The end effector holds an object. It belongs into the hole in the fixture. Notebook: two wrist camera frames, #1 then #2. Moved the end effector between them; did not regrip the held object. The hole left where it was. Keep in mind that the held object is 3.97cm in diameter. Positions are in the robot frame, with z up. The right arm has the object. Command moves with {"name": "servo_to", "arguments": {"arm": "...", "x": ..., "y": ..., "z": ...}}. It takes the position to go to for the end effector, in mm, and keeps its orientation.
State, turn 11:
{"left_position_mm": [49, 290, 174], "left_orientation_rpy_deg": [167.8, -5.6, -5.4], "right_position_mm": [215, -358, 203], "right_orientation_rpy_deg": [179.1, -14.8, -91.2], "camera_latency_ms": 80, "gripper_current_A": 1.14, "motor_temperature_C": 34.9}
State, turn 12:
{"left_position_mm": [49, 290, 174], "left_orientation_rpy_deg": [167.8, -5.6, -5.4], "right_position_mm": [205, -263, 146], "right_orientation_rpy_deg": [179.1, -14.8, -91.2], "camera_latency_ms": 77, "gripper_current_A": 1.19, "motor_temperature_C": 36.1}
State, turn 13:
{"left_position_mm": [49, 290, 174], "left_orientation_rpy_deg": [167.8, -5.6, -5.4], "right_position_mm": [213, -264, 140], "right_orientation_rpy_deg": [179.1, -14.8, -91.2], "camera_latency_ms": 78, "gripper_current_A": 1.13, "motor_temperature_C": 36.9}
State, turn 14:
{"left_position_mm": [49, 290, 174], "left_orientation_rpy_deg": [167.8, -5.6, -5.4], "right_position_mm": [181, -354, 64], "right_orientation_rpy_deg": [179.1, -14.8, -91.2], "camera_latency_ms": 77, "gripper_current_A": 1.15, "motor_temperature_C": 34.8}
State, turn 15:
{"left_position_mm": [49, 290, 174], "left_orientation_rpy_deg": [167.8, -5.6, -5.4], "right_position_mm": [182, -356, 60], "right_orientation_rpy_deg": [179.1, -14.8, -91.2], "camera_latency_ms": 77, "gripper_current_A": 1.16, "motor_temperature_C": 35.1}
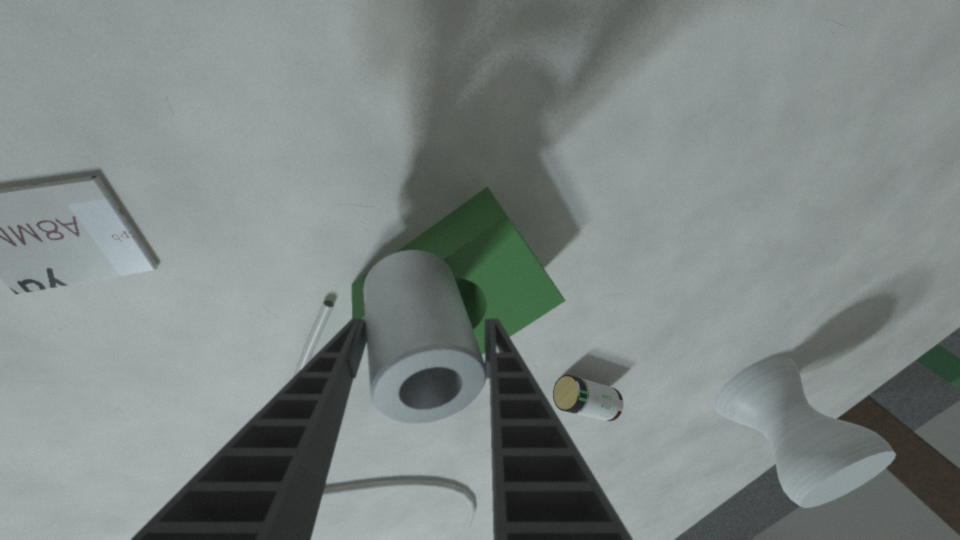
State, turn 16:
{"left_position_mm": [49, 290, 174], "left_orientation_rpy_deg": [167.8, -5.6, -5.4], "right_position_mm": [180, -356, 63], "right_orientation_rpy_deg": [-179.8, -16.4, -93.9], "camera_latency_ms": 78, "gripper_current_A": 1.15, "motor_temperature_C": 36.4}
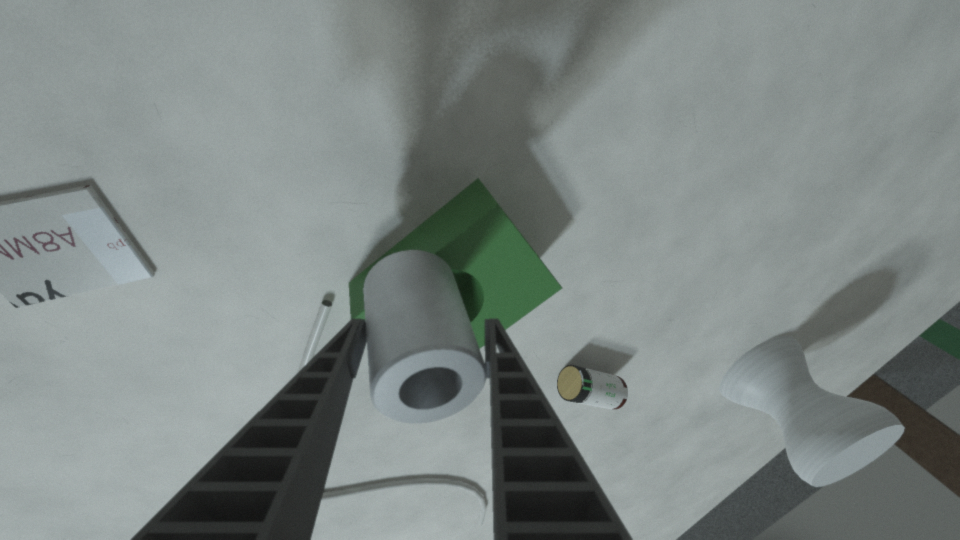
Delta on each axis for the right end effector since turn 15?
[-2, 0, 3]
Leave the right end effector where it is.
{"name": "servo_to", "arguments": {"arm": "right", "x": 180, "y": -356, "z": 63}}
